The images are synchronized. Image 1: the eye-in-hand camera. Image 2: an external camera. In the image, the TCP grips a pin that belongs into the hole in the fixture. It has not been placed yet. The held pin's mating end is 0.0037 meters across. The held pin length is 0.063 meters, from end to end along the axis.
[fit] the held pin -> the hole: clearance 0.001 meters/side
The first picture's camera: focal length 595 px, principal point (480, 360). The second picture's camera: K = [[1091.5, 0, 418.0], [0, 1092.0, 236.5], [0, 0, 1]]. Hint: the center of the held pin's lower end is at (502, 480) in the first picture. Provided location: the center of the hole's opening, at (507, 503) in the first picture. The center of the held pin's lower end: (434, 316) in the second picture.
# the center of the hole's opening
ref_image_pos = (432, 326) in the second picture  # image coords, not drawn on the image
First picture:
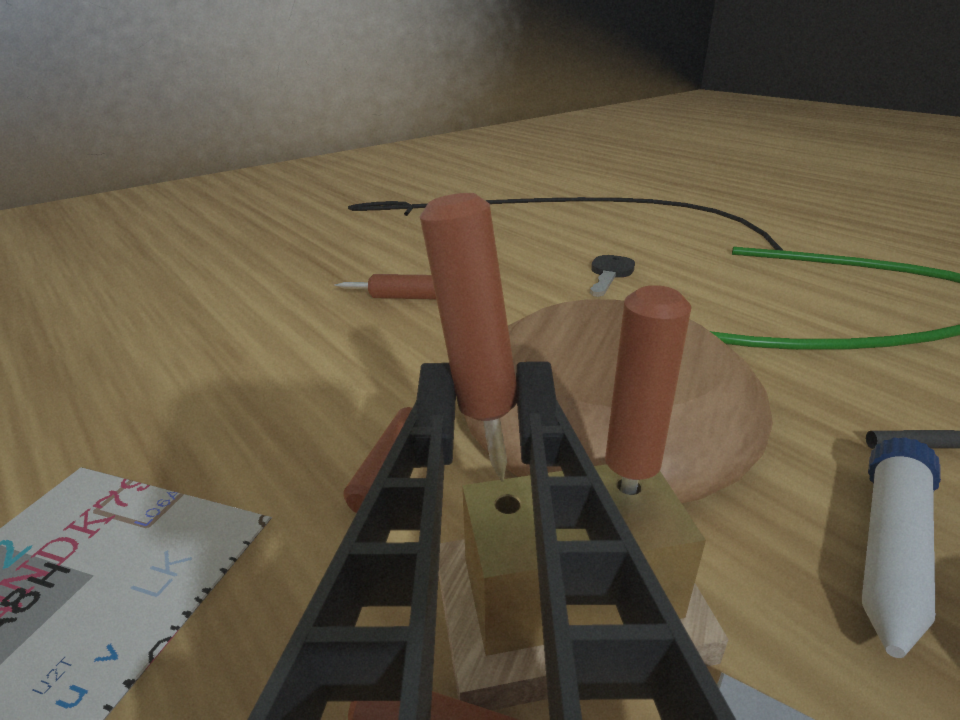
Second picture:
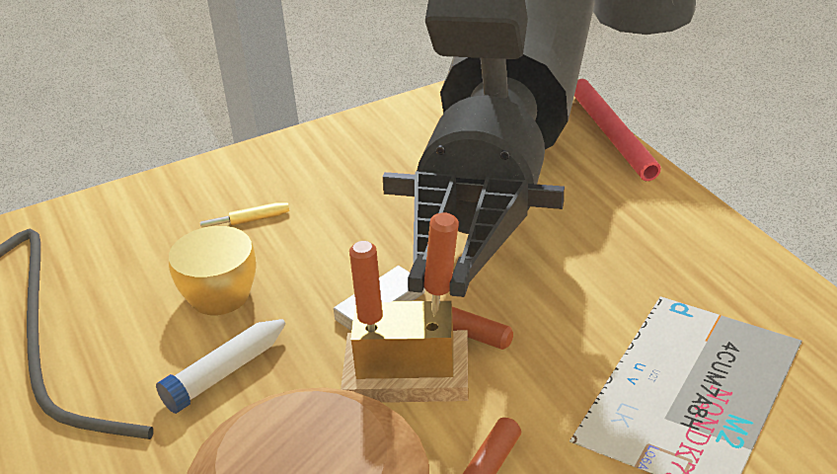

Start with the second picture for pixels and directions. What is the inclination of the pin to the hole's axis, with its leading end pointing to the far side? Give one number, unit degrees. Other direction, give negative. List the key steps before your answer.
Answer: If it were straight, the pin would be seen about 49° from end-on
It's seen about 43° from end-on
Its top leans 49 - 43 = 6° to the near side, so its leading end points to the far side
So: 6

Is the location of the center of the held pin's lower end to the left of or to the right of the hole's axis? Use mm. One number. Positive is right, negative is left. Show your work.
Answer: Leading end at (434, 316), hole at (432, 326)
Gap along the axis ≈ 6.9 mm
Pushed straight in, it lands at (434, 327)
Its miss has a component of 2.5 px right
Scale that way ≈ 2.07 px/mm
Offset = 2.5 / 2.07 = 1.2 mm
So: 1.2

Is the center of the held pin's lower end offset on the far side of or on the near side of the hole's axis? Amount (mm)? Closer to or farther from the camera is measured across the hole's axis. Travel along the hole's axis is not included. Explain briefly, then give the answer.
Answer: The second picture: leading end at (434, 316), hole at (432, 326)
The first picture: leading end at (502, 480), hole at (507, 503)
Let g be the gap along the axis, d the offset away from the second picture's camera, and s the offset to the right in the second picture
s ≈ 1.2 mm
In the second picture it looks 4.8 mm out along the axis: 0.74 g + 0.67 d = 4.8
In the first picture it looks 5.0 mm out along the axis: 0.71 g - 0.68 d - 0.21 s = 5.0
Solving: g = 6.9 mm, d = -0.5 mm
So: near side, 0.5 mm

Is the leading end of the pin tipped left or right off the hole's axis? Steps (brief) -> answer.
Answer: Leading end at (434, 316)
50 mm back along its center line: (442, 240)
If it were straight, that would be at (428, 233)
The difference has a component of 13.0 px right
At about 2.23 px/mm, that's 13.0 / 2.23 = 5.8 mm
Its top leans asin(5.8 / 50) = 7° that way, so its leading end points left
So: left
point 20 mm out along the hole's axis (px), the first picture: (508, 435)
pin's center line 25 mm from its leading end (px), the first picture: (485, 384)
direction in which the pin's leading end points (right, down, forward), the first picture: [0.16, 0.88, 0.45]
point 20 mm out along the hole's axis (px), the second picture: (430, 294)
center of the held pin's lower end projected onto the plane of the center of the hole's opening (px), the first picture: (502, 503)

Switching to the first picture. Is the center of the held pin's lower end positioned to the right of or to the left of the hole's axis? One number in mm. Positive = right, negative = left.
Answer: -1.3
